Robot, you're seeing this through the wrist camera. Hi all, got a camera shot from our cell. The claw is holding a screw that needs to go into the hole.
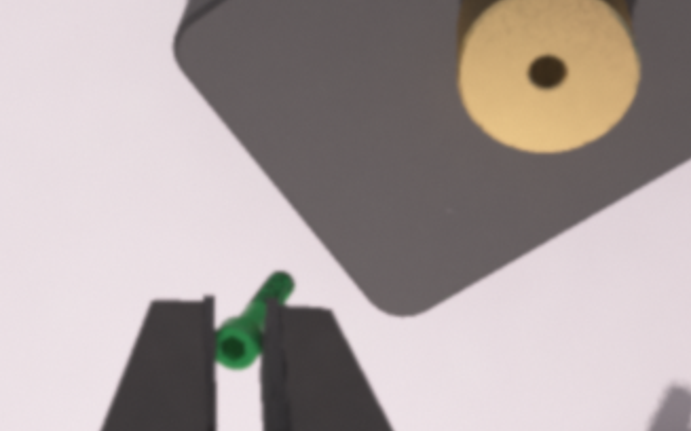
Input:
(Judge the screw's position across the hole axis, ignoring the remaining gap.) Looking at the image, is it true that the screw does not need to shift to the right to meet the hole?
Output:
No

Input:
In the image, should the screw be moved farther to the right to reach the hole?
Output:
Yes

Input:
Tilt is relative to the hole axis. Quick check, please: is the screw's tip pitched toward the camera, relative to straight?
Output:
No

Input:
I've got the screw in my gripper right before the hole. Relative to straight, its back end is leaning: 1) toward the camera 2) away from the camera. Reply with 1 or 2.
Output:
1

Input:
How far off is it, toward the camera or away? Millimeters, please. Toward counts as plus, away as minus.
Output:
-20.3 mm

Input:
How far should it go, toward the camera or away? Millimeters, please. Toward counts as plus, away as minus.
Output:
+20.3 mm

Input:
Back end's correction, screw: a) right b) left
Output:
a
